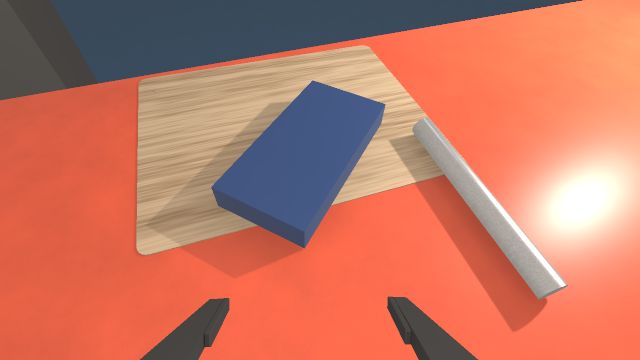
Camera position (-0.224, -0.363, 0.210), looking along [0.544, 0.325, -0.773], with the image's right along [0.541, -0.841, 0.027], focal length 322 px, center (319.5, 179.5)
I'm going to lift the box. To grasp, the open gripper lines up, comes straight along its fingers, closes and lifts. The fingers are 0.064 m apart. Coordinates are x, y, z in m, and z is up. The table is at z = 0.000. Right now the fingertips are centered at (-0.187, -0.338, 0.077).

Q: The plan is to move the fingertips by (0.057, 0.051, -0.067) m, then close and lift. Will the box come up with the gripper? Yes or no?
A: No

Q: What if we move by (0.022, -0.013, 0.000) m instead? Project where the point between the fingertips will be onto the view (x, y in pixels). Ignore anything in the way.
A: (362, 277)

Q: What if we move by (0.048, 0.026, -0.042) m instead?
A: (317, 236)

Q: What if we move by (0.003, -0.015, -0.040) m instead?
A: (336, 342)

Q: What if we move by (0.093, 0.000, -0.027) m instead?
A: (391, 192)

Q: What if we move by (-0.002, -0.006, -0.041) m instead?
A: (316, 341)

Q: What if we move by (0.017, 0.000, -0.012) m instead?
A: (329, 280)

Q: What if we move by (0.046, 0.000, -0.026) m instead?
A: (356, 246)
